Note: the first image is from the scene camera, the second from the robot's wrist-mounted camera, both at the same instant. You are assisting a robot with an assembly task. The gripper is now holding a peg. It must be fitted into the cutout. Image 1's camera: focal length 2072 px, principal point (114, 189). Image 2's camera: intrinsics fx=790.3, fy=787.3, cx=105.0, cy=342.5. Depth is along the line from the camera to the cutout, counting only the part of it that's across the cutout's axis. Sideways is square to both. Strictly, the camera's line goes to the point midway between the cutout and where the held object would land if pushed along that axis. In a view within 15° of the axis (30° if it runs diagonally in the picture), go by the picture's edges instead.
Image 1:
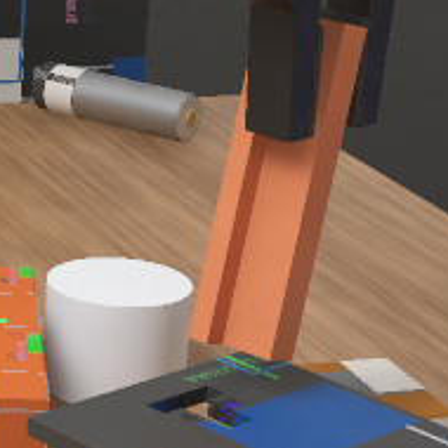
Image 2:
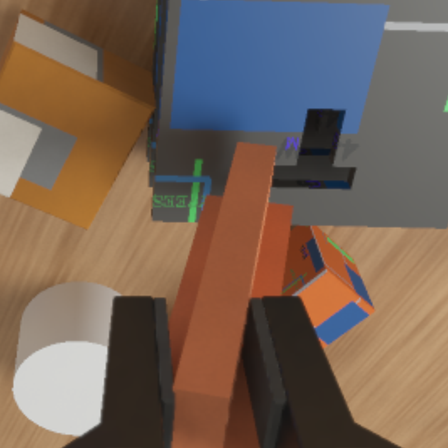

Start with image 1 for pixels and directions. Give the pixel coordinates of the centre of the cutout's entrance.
(208, 409)
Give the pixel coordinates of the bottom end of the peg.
(247, 349)
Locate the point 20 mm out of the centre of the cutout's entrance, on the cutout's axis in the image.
(216, 320)
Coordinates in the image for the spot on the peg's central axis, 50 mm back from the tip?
(297, 123)
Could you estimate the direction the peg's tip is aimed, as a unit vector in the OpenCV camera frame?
[-0.21, 0.97, 0.09]
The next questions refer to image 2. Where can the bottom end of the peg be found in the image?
(251, 184)
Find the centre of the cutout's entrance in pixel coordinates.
(317, 150)
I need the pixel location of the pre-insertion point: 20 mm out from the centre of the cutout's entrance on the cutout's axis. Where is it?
(338, 196)
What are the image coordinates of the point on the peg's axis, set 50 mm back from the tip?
(218, 336)
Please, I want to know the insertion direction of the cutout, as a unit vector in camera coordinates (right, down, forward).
[0.00, -0.65, 0.76]
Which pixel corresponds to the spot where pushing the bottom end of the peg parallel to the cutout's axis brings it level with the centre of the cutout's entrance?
(245, 164)
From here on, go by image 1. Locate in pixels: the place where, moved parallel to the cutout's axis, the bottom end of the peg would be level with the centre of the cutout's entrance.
(244, 387)
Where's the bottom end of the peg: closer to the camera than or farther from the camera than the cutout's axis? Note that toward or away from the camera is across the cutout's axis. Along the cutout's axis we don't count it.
Farther
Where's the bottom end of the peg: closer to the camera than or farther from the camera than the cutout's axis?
Farther
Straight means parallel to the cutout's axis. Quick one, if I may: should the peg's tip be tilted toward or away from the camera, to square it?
Away
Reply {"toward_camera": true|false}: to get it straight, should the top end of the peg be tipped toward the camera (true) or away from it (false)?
{"toward_camera": true}
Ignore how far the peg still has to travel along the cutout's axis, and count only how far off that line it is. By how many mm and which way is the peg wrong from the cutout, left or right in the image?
7.1 mm right
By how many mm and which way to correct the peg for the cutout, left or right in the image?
7.1 mm left
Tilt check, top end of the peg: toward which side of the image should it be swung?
Left
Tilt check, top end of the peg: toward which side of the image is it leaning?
Right
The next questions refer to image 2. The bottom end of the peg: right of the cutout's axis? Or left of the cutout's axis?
Left
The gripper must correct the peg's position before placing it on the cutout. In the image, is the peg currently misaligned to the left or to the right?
To the left
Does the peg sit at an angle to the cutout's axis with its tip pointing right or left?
Right
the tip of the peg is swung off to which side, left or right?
right
